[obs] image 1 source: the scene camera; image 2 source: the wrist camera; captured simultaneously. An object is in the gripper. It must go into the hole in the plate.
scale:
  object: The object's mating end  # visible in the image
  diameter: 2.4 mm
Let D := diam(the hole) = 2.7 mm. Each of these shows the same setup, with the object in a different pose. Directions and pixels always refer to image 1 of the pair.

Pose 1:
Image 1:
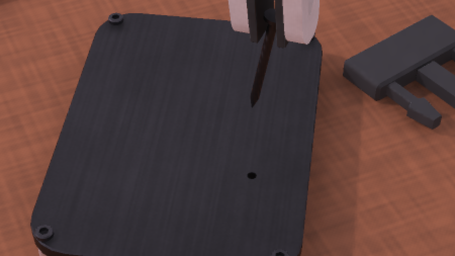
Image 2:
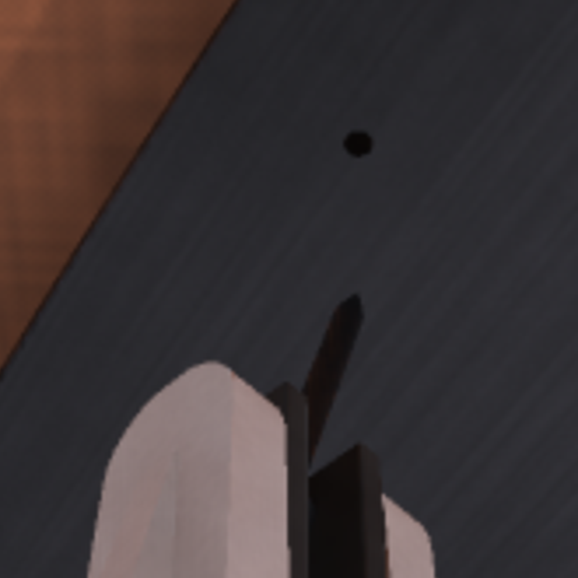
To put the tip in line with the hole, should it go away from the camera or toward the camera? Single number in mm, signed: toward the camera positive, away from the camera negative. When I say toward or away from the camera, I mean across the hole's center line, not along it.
-1.4
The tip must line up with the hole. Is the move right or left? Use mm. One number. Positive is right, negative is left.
+0.6
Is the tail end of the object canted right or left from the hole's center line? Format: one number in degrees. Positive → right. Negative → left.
+9
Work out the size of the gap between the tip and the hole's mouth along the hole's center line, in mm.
27.0 mm

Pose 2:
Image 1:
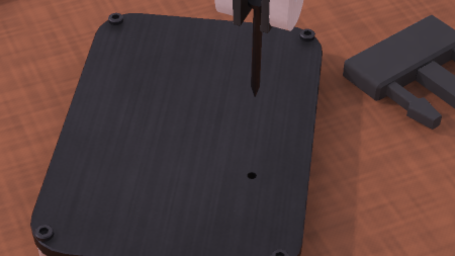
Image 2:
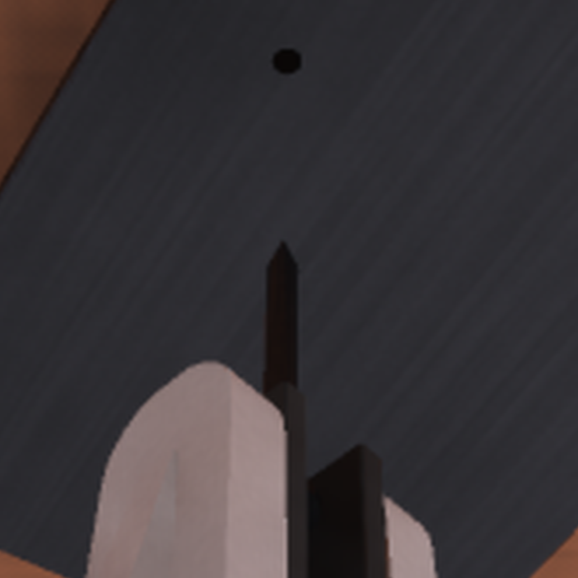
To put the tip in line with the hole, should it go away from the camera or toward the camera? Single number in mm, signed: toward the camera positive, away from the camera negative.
0.0
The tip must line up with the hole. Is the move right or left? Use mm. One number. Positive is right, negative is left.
0.0
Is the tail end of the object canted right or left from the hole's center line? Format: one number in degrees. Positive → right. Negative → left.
0
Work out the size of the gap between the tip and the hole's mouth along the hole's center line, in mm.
29.4 mm

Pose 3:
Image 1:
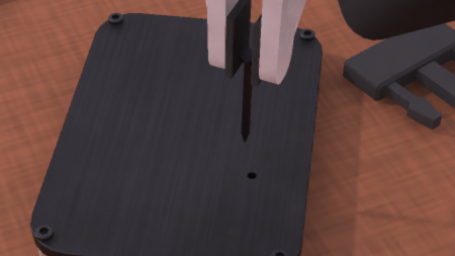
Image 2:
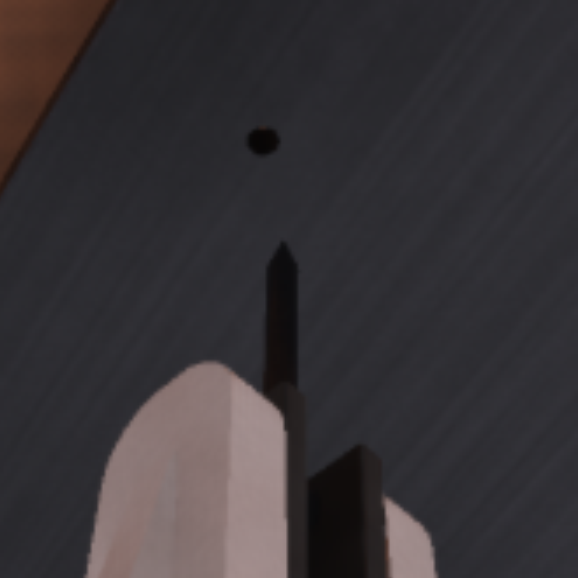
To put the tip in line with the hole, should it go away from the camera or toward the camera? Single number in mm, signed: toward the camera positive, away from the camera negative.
+1.2
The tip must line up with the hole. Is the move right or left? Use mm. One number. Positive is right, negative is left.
+2.3
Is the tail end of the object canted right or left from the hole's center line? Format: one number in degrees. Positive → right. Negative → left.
+1
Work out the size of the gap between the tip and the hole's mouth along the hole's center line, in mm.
11.8 mm

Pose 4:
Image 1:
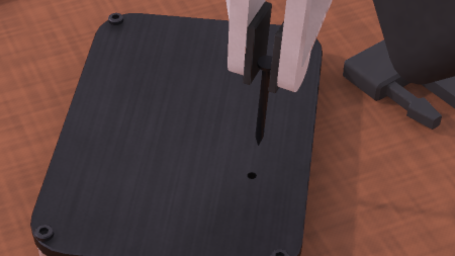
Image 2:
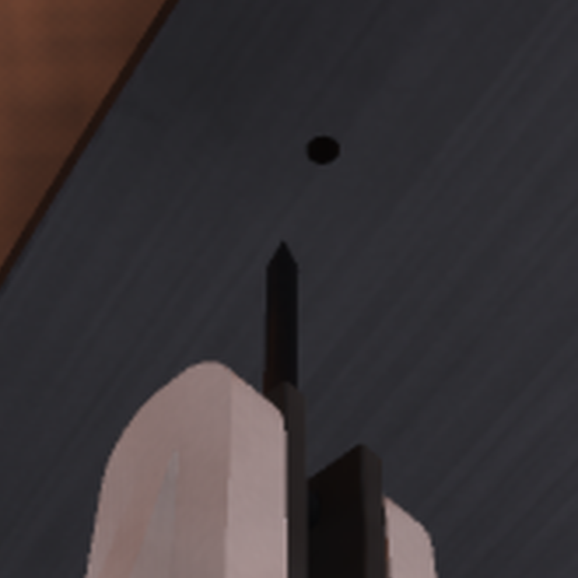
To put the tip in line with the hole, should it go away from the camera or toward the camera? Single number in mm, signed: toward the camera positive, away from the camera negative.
+4.5
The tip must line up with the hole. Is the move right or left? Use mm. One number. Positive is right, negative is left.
-1.5
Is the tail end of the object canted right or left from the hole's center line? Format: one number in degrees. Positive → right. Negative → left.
+3
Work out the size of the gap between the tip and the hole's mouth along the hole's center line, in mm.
7.6 mm

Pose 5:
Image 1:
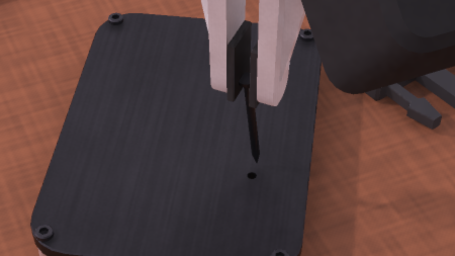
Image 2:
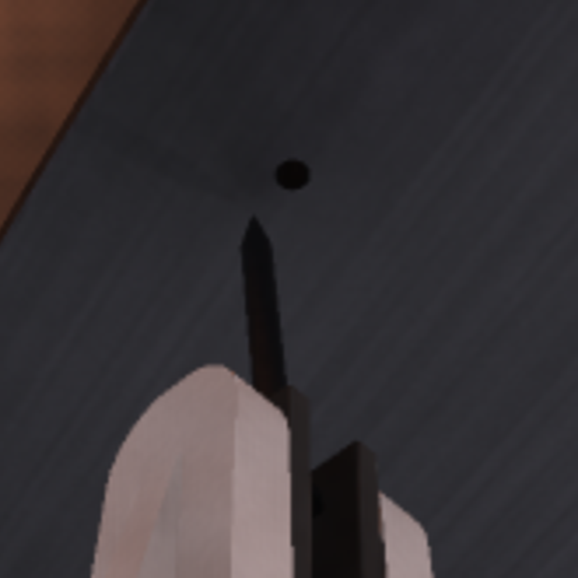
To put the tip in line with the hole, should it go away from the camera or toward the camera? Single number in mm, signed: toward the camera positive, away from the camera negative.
+4.1
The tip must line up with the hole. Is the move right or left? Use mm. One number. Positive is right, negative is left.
-1.3
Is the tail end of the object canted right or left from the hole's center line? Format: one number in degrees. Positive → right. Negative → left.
-7
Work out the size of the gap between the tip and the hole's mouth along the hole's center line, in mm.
1.1 mm

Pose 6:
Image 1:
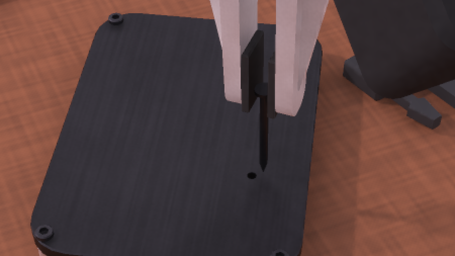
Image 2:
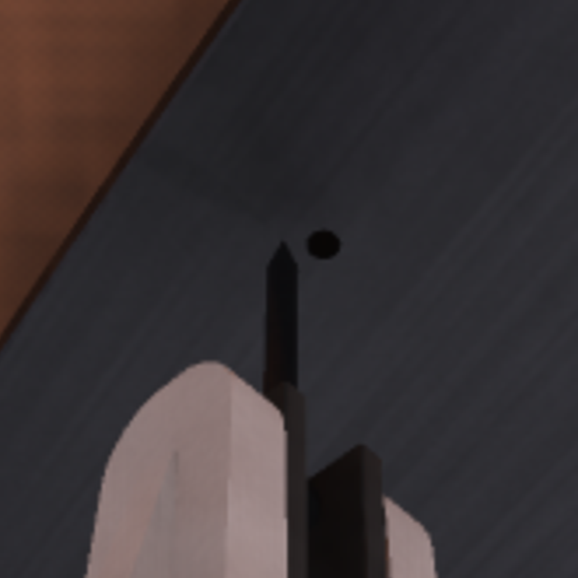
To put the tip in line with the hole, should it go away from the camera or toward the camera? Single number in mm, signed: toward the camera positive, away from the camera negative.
+0.6
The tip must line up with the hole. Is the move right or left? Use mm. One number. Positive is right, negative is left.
-3.2
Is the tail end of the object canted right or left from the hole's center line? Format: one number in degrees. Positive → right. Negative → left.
-2
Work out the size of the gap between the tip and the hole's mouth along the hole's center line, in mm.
1.3 mm
